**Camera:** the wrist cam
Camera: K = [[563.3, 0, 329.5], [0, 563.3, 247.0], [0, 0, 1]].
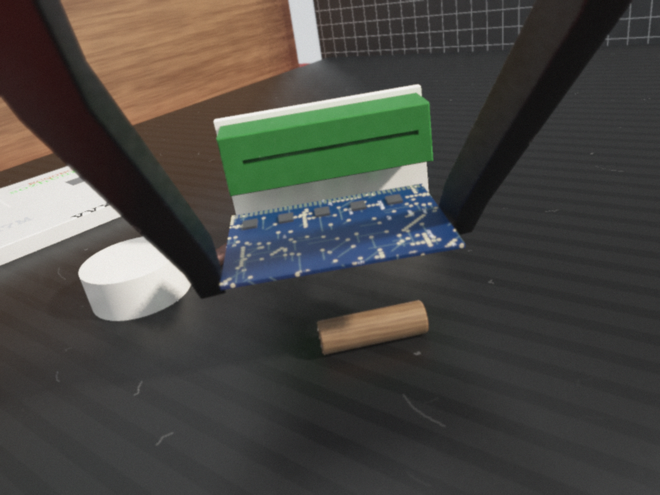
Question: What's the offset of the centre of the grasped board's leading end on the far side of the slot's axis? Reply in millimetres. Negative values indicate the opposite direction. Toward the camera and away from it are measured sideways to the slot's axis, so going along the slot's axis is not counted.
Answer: +12.4
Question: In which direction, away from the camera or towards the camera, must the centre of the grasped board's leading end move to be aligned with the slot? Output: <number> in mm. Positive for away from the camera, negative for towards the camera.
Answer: -12.4
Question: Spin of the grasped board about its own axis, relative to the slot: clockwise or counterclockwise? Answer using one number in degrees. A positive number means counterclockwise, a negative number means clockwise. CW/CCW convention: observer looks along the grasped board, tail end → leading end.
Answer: 0
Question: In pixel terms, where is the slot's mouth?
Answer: [331, 147]
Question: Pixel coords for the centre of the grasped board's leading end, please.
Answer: [327, 201]
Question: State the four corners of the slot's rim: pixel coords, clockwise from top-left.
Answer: [244, 160], [415, 130], [416, 135], [245, 164]
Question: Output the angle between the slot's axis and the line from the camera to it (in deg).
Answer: 17°
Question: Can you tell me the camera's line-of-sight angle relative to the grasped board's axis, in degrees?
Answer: 22°
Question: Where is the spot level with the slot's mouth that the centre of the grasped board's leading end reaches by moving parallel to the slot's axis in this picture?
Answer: [321, 178]
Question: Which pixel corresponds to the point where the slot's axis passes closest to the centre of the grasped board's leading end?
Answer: [338, 166]
